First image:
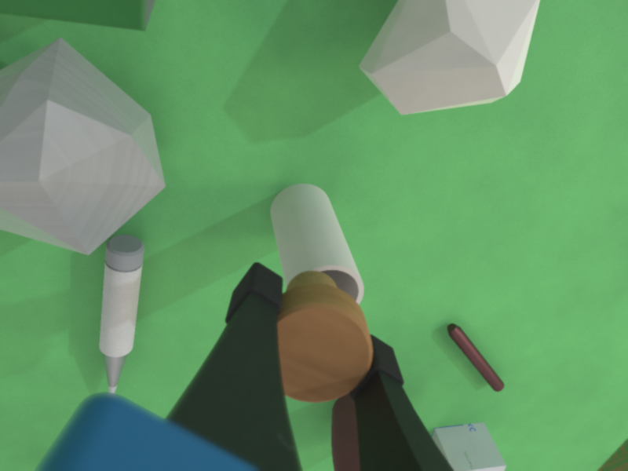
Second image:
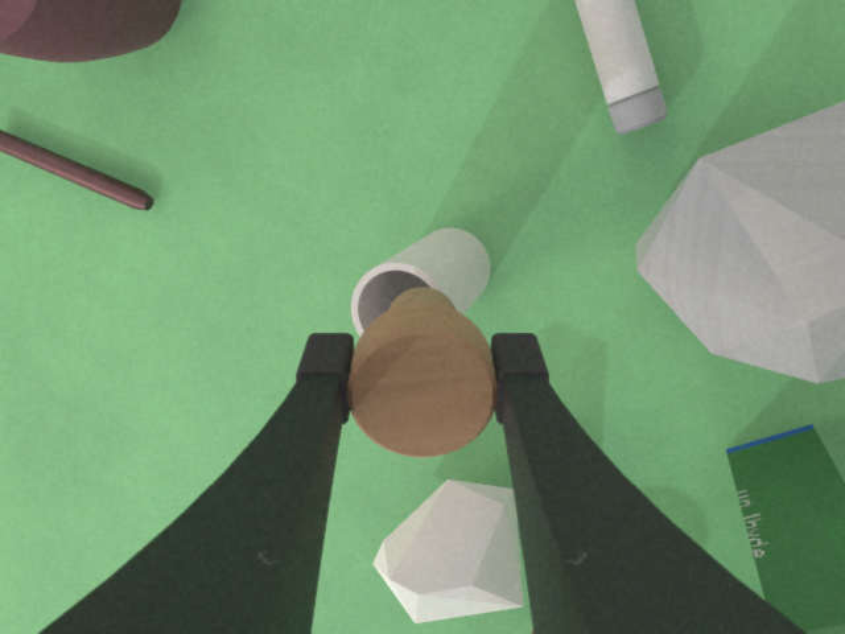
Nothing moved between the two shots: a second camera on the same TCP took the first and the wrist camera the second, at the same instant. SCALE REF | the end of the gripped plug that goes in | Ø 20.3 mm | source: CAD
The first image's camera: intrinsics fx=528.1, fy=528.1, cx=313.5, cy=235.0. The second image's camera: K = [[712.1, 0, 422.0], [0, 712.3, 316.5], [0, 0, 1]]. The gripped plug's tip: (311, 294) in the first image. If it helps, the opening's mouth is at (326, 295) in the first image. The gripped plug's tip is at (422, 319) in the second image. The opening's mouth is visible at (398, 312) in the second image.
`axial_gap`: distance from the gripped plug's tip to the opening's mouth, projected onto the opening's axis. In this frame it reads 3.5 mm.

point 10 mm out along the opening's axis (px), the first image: (333, 317)
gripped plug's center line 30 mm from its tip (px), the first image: (315, 345)
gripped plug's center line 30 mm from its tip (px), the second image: (422, 383)
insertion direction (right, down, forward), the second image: [0.28, -0.27, 0.92]
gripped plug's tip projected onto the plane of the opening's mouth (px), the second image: (426, 315)
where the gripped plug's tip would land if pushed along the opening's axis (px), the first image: (309, 287)
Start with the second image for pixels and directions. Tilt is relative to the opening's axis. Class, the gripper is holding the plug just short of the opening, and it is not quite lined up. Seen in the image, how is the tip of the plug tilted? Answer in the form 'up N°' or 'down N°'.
up 8°
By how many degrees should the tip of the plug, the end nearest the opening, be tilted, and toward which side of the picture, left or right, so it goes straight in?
16° to the right
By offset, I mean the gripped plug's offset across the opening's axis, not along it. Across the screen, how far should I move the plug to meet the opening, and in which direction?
7.0 mm to the left
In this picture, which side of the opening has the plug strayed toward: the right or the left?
It has strayed toward the right.
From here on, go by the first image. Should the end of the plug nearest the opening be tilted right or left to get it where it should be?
left
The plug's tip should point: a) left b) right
a
